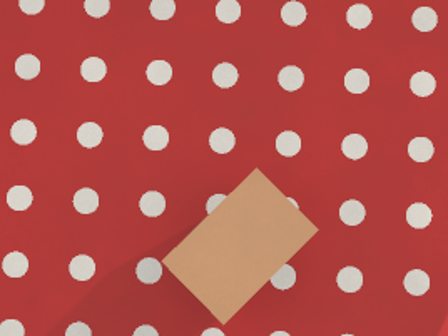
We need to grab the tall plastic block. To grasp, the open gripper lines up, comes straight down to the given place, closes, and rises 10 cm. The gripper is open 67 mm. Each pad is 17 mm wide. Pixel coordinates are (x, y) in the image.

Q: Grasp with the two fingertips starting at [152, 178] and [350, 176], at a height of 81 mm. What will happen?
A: It slips out as the fingers close.
